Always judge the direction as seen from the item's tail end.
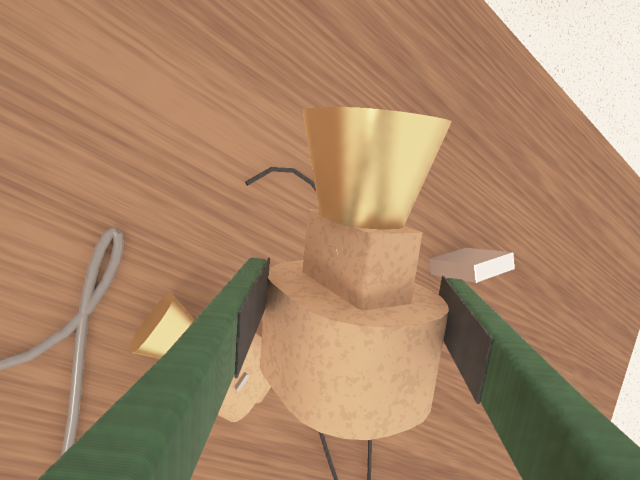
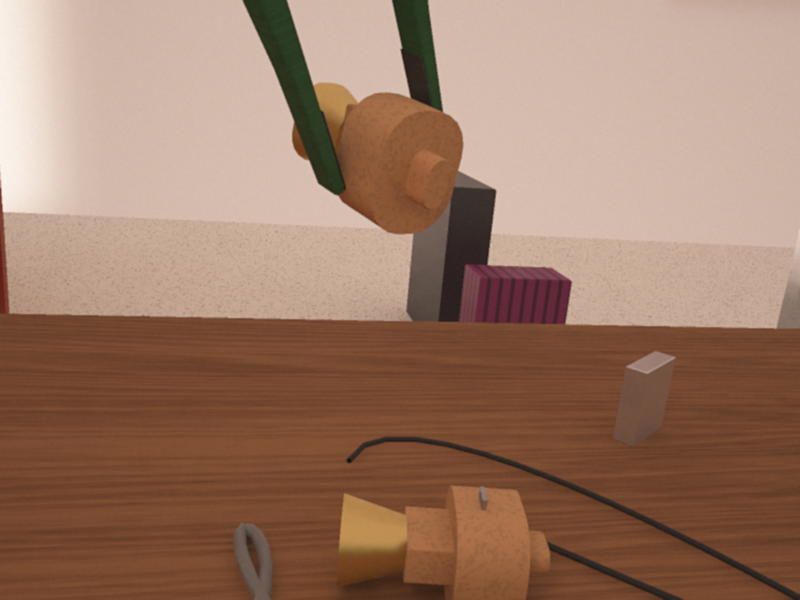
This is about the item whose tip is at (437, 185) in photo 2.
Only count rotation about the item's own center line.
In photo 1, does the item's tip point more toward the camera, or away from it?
away
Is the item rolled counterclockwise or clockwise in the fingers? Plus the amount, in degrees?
32° counterclockwise
